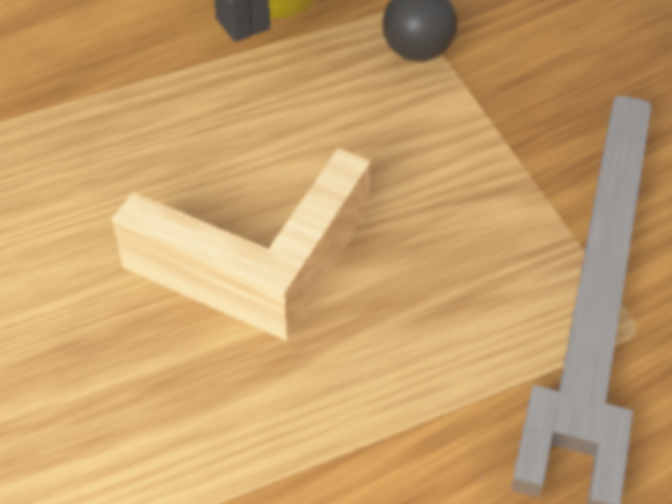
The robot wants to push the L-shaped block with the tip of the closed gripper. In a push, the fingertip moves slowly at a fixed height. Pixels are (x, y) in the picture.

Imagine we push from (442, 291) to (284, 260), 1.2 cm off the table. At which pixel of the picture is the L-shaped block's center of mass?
(258, 249)

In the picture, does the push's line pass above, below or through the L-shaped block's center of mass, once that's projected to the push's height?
Through it

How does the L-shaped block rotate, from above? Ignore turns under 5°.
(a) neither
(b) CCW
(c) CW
a
